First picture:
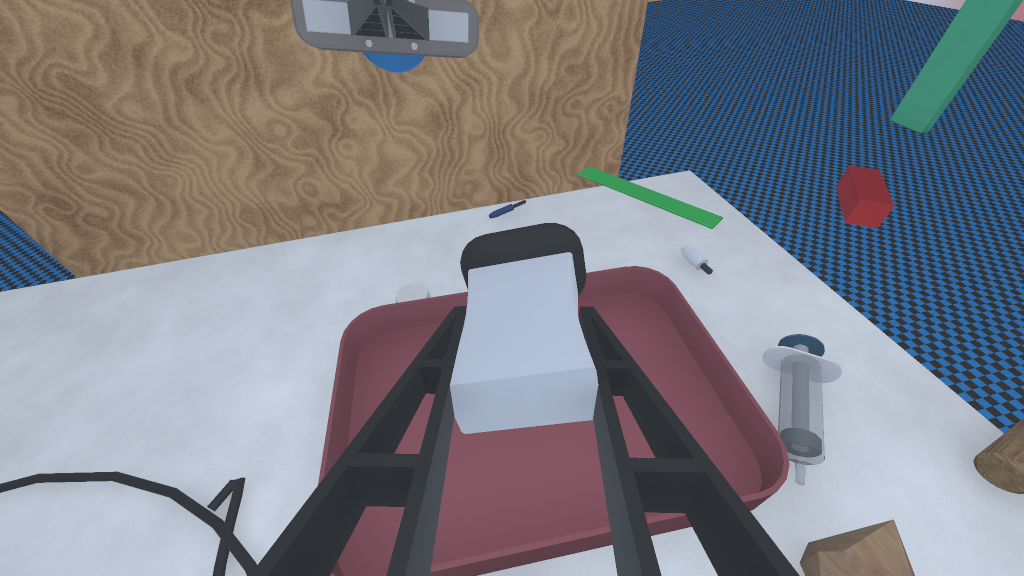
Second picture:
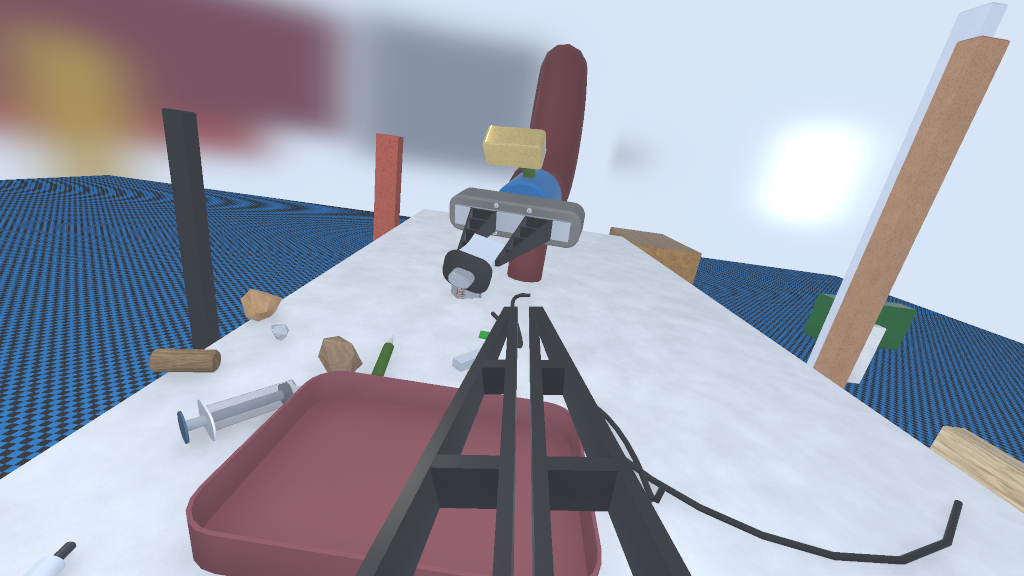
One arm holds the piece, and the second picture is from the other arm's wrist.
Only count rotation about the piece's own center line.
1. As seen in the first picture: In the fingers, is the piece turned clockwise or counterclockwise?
Counterclockwise
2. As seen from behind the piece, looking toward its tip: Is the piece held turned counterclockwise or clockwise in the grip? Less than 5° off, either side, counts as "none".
Counterclockwise
